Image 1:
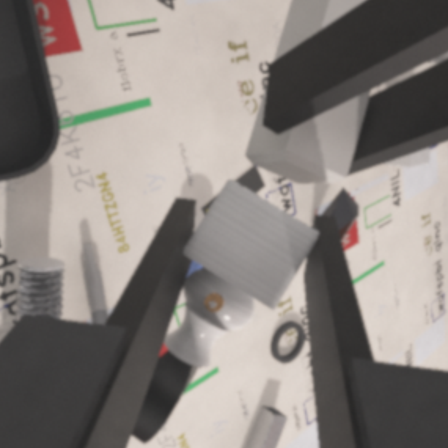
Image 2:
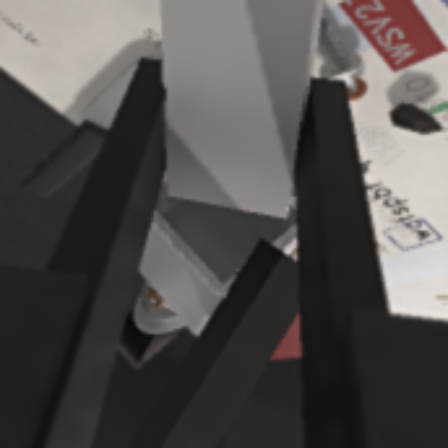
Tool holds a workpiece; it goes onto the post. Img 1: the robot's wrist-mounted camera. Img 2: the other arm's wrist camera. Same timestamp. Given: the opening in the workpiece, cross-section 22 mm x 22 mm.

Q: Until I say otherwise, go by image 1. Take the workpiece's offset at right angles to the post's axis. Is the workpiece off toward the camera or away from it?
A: toward
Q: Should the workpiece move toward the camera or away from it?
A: away
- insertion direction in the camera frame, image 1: [0.29, -0.95, 0.10]
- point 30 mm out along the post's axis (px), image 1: [260, 280]
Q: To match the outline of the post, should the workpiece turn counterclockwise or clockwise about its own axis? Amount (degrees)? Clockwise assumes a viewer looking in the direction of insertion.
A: 32.1° clockwise
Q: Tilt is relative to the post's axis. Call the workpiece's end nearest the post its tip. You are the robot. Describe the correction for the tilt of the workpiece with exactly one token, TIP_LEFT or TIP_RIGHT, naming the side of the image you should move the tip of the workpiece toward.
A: TIP_LEFT
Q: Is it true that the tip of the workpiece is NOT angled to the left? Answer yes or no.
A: yes
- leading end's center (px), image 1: [271, 212]
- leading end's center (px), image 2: [224, 207]
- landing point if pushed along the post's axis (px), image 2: [226, 165]
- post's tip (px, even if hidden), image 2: [238, 170]
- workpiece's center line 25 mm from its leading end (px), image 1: [222, 293]
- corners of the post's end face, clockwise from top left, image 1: [252, 164], [285, 160], [334, 183], [297, 183]
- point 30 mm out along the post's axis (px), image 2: [233, 265]
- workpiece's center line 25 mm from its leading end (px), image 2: [198, 260]
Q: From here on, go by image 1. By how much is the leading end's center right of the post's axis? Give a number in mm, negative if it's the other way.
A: -2.2
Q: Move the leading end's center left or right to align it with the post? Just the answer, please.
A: right
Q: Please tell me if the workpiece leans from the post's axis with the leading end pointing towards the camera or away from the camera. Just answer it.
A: away
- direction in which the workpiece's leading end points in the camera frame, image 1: [0.53, -0.84, 0.11]
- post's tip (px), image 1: [291, 173]
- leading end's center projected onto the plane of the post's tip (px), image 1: [284, 170]
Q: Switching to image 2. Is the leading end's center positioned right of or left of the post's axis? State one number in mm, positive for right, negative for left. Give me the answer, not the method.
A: -2.3
